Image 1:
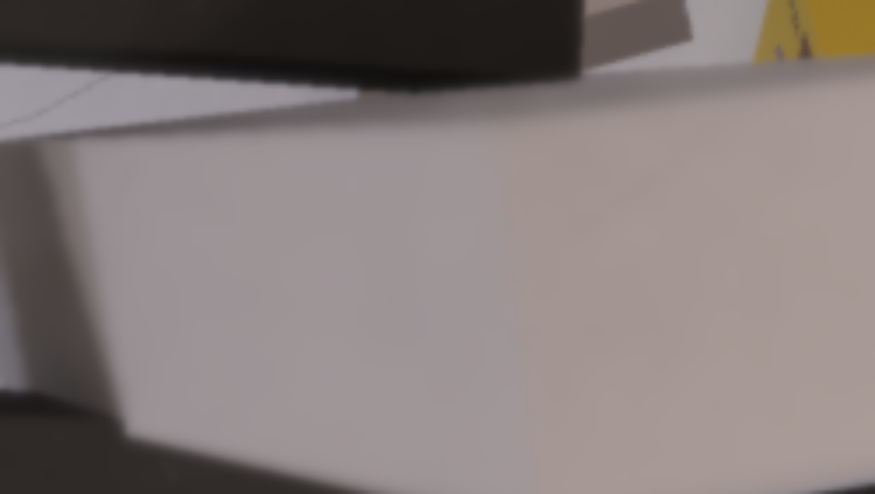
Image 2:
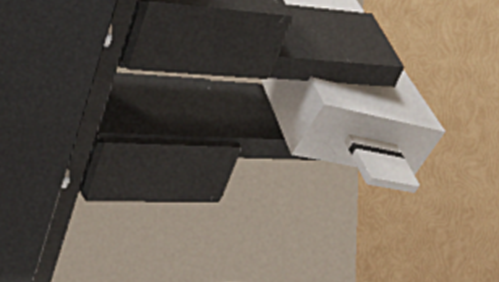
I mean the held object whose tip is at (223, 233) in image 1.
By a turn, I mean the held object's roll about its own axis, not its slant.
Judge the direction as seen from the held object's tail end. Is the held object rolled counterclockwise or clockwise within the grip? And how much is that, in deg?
10° counterclockwise

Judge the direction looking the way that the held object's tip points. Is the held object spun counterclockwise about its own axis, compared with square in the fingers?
yes
